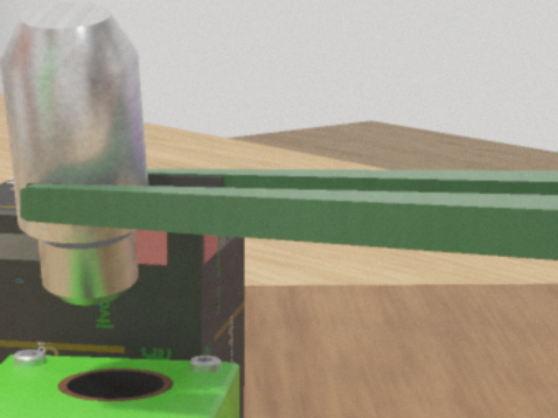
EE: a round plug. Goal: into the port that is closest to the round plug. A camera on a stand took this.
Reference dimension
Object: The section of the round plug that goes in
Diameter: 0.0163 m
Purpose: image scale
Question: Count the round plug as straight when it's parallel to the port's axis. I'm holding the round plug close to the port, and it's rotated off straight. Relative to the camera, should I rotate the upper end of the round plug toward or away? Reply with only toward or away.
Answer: away
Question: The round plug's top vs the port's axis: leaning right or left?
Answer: Left
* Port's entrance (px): (115, 384)
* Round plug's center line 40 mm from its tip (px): (71, 70)
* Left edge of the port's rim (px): (66, 385)
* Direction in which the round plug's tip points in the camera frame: [0.00, 0.90, 0.44]
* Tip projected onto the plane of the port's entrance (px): (93, 383)
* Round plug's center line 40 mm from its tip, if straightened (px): (87, 58)
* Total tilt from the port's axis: 12°
